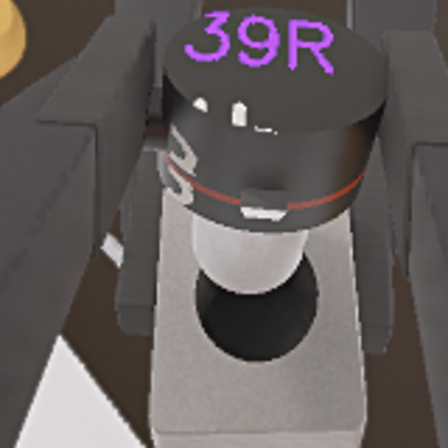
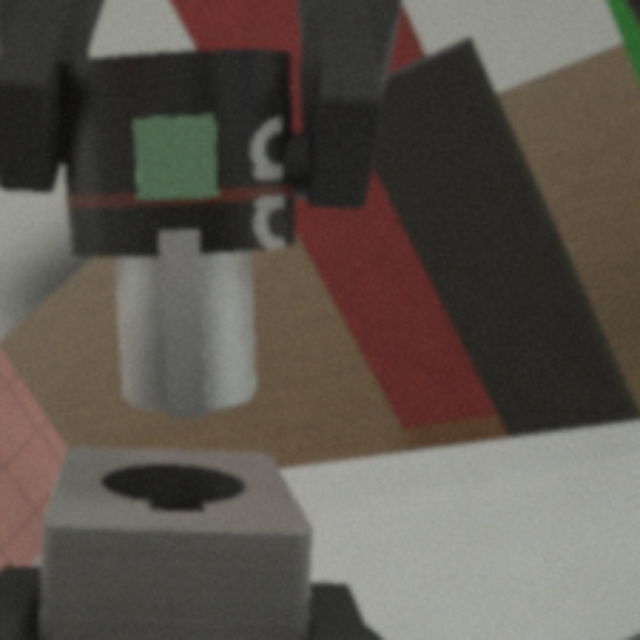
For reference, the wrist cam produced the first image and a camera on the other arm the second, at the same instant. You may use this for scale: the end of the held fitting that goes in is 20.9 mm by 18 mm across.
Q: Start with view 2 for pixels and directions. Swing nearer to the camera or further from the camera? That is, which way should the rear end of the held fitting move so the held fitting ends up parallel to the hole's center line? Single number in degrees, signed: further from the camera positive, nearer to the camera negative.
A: 4
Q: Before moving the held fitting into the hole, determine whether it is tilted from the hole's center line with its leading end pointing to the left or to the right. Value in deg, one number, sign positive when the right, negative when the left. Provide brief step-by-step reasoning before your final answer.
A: Leading end at (189, 395)
30 mm back along its center line: (178, 171)
If it were straight, that would be at (199, 171)
The difference has a component of 20.4 px to the left
At about 7.63 px/mm, that's 20.4 / 7.63 = 2.7 mm
Its rear end leans asin(2.7 / 30) = 5° that way, so its leading end points to the right
Answer: 5
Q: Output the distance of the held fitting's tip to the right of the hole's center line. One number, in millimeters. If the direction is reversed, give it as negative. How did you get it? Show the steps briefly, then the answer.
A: Leading end at (189, 395), hole at (173, 482)
Gap along the axis ≈ 13.1 mm
Pushed straight in, it lands at (185, 489)
Its miss has a component of 12.0 px to the right
Scale that way ≈ 7.2 px/mm
Offset = 12.0 / 7.2 = 1.7 mm
Answer: 1.7
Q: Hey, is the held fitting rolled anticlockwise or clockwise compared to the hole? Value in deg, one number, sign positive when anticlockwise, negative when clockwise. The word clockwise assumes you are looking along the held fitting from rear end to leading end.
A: -4
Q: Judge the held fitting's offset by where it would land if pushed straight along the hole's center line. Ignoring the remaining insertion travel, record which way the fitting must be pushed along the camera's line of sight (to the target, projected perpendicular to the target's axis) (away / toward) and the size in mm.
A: Away, 3.2 mm
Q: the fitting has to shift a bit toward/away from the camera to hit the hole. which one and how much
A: away, 3.2 mm
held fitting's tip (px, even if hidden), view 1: (247, 237)
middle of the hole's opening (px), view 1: (256, 292)
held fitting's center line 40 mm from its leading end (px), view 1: (274, 85)
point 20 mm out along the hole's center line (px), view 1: (257, 238)
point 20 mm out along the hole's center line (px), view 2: (179, 341)
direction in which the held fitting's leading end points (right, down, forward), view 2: [0.05, 0.98, 0.17]
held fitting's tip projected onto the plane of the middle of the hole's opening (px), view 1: (247, 271)
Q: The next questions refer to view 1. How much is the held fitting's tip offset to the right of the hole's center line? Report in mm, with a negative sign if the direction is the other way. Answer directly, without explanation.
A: -1.5
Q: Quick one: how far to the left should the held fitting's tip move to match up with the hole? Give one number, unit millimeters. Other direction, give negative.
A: -1.5
